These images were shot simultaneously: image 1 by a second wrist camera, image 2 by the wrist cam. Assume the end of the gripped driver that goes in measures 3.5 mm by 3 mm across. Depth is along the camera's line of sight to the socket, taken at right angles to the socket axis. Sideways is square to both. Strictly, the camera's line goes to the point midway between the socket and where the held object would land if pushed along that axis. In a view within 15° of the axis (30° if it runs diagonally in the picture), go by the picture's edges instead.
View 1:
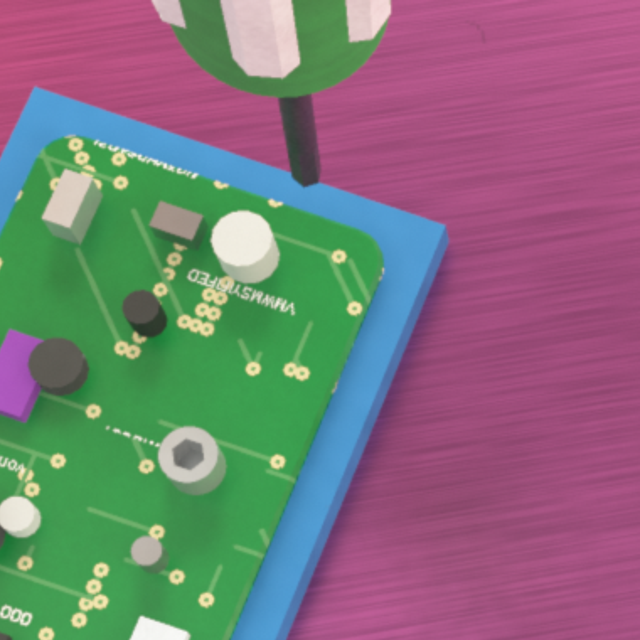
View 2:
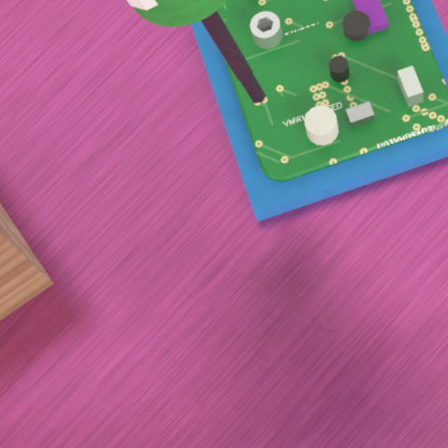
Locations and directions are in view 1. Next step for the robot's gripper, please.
Tilt the gripped driver's top 3.0° left and 7.0° farther from the camera, pivoting on its tip. Turn it 19.3° counterclockwise, as seen from its top. Shift the gripped driver 27 mm left and 16 mm closer to the camera. Then slide it straight in.

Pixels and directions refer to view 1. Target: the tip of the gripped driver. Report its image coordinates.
(306, 174)

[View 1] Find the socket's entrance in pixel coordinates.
(188, 454)

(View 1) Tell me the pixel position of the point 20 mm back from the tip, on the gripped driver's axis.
(295, 104)

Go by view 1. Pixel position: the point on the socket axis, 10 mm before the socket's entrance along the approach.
(169, 427)

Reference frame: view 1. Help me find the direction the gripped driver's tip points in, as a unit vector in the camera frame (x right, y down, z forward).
[-0.17, 0.16, 0.97]

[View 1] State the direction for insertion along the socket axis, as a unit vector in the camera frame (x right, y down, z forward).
[-0.06, 0.24, 0.97]

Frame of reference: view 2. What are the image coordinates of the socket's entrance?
(265, 24)

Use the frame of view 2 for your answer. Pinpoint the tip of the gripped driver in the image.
(258, 96)

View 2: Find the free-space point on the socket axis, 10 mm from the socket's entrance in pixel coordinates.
(258, 1)

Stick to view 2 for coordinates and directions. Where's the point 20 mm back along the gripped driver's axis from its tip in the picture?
(229, 49)

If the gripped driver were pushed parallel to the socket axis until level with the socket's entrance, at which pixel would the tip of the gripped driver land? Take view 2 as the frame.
(273, 144)

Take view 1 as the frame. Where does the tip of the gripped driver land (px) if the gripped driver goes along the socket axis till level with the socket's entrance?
(336, 258)

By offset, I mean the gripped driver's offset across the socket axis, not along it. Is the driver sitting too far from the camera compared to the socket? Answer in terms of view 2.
No

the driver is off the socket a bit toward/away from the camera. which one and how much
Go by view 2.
toward, 31 mm
